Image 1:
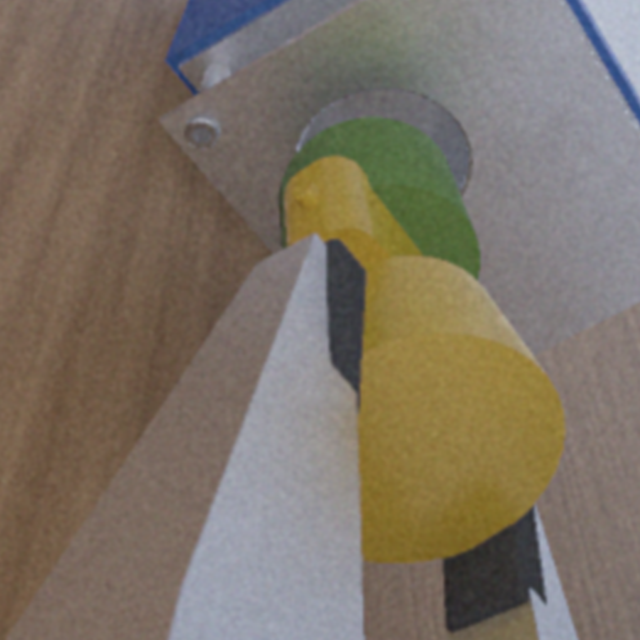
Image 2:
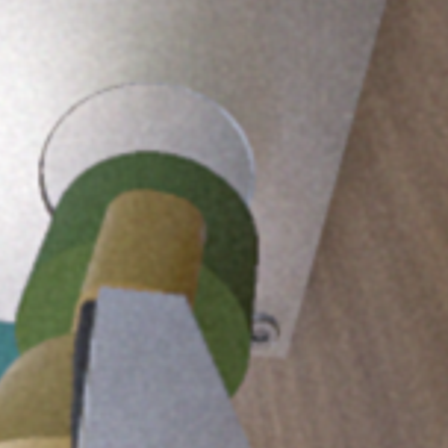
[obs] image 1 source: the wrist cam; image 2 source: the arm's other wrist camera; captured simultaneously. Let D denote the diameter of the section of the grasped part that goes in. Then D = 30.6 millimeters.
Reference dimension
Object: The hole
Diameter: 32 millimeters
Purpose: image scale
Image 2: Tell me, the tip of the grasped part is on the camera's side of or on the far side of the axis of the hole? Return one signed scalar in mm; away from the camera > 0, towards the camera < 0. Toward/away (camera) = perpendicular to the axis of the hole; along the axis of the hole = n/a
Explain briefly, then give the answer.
Image 2: leading end at (155, 237), hole at (146, 179)
Image 1: leading end at (366, 191), hole at (384, 166)
Let g be the gap along the axis, d the offset away from image 2's camera, and s the offset to the right in image 2
s ≈ 1.4 mm
In image 2 it looks 8.5 mm out along the axis: 0.52 g + 0.85 d - 0.01 s = 8.5
In image 1 it looks 4.2 mm out along the axis: 0.54 g - 0.65 d + 0.53 s = 4.2
Solving: g = 10.6 mm, d = 3.5 mm
=> 3.5
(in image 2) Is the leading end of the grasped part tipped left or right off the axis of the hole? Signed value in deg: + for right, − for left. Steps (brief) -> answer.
Leading end at (155, 237)
10 mm back along its center line: (146, 277)
If it were straight, that would be at (155, 279)
The difference has a component of 9.0 px left
At about 7.22 px/mm, that's 9.0 / 7.22 = 1.2 mm
Its back end leans asin(1.2 / 10) = 7° that way, so its leading end points right
=> 7
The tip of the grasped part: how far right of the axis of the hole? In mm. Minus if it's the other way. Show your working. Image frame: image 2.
Leading end at (155, 237), hole at (146, 179)
Gap along the axis ≈ 10.5 mm
Pushed straight in, it lands at (155, 199)
Its miss has a component of 9.3 px right
Scale that way ≈ 6.52 px/mm
Offset = 9.3 / 6.52 = 1.4 mm
=> 1.4
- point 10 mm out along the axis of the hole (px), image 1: (385, 197)
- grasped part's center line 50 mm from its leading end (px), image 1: (410, 388)
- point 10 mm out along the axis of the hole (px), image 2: (146, 215)
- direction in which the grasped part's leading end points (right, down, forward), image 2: [0.13, -0.42, 0.90]
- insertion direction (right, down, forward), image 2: [0.01, -0.44, 0.90]
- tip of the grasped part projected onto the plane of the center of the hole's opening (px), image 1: (365, 159)
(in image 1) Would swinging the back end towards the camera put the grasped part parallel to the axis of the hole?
no
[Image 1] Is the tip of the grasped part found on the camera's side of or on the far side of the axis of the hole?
camera's side
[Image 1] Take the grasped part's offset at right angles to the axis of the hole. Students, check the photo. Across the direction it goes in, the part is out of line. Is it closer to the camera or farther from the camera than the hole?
Closer
